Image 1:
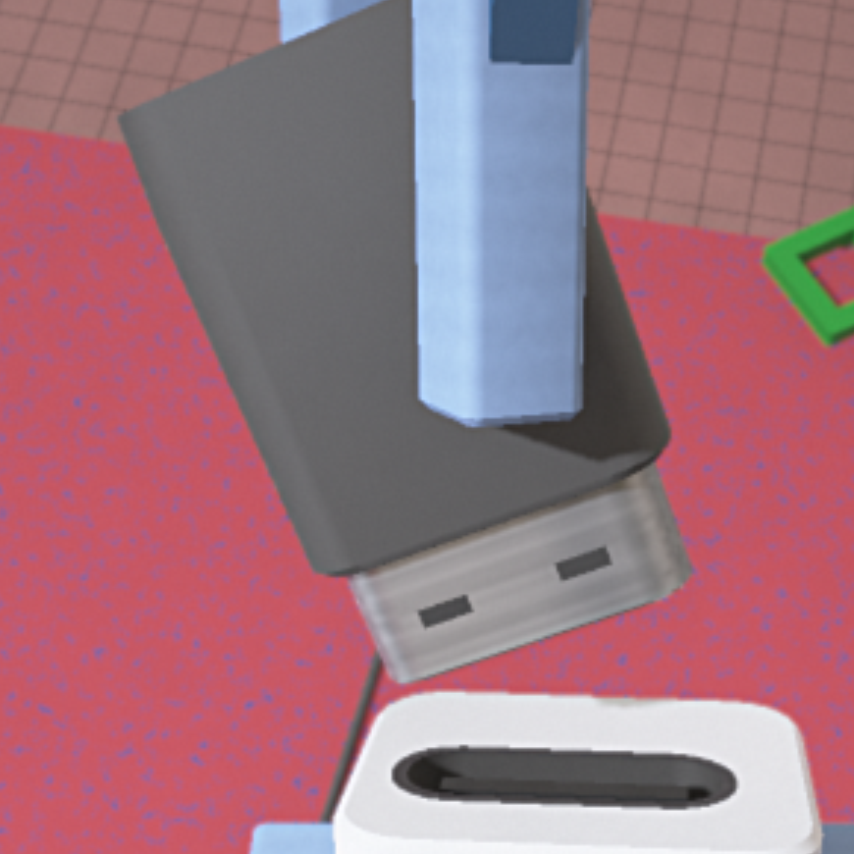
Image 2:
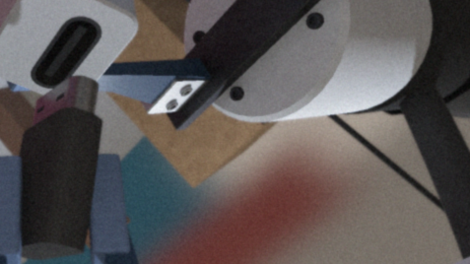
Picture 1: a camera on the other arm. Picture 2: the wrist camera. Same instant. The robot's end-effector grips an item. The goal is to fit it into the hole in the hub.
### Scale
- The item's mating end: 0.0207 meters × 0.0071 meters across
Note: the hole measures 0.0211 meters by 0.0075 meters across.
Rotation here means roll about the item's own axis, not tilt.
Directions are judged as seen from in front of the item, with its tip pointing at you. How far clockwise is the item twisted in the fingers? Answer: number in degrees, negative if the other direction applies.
-29
